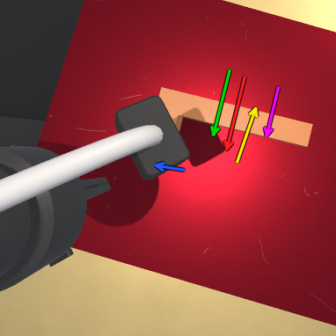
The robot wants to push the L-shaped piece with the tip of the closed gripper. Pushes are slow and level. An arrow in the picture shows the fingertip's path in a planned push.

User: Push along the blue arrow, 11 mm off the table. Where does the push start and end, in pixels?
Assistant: From [183, 170] to [156, 165]

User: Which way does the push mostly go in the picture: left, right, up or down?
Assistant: left

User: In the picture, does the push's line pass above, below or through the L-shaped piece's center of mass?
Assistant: Below it

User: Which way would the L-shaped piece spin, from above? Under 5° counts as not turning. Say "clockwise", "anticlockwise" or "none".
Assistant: clockwise
